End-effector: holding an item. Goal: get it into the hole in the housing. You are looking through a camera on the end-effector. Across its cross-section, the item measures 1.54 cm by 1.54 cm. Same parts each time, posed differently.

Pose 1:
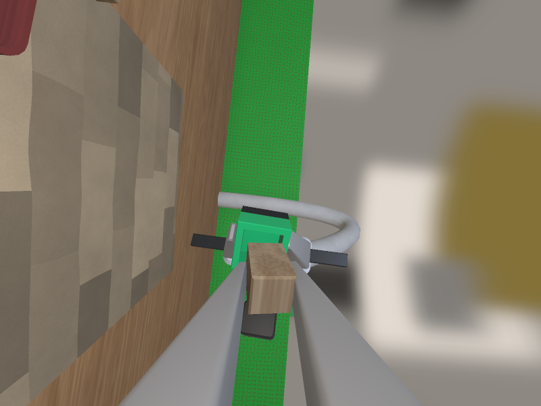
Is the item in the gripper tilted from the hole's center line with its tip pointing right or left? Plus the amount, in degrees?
8° left

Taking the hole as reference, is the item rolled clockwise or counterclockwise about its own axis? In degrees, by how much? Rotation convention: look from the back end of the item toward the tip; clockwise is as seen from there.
4° counterclockwise

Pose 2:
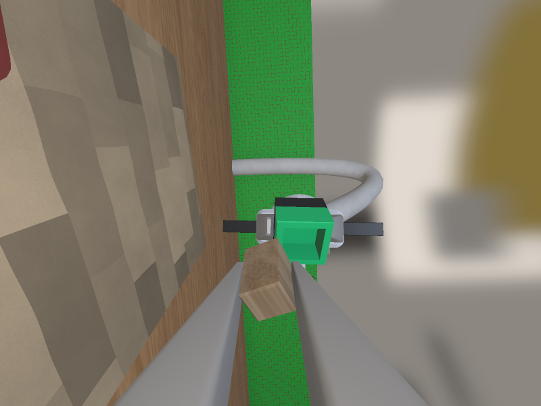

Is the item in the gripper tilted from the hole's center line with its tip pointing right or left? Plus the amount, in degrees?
0°

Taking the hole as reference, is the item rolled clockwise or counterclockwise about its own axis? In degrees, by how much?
26° counterclockwise

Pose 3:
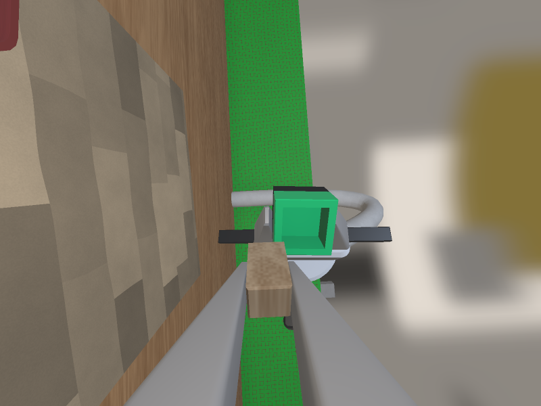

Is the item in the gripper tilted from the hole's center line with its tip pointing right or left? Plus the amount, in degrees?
1° left

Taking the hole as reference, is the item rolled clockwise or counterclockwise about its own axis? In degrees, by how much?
1° counterclockwise

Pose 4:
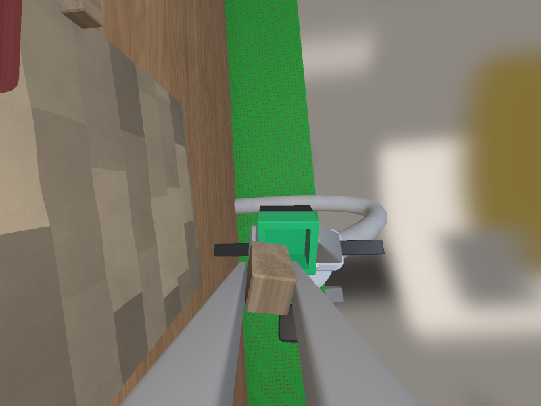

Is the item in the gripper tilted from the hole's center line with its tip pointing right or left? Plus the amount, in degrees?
5° left

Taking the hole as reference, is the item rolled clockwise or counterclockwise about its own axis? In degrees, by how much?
11° clockwise

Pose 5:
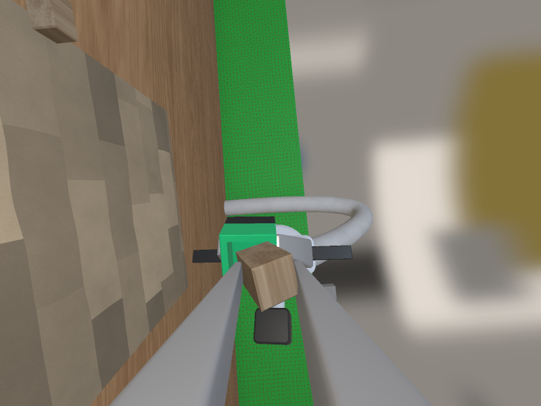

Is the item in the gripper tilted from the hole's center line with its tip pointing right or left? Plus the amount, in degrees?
19° left

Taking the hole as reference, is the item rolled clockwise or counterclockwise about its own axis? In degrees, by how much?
10° counterclockwise

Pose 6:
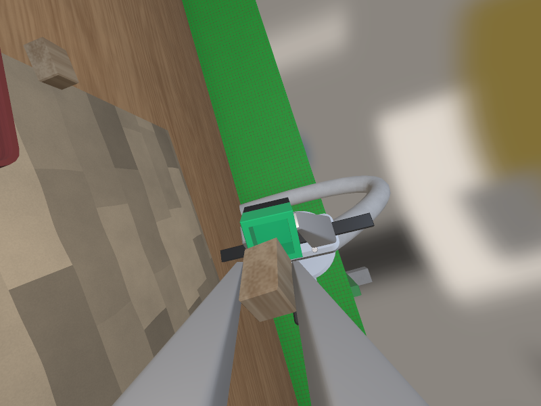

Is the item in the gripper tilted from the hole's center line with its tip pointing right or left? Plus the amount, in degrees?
2° right

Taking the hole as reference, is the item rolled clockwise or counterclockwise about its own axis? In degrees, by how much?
14° counterclockwise

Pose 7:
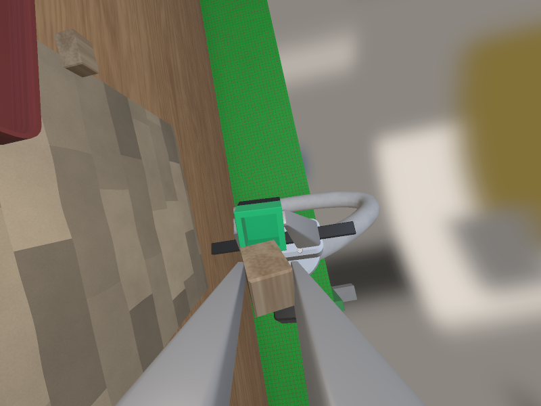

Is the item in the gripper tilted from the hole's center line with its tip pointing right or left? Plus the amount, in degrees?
14° left

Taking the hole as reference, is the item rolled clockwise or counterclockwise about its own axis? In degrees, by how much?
1° counterclockwise
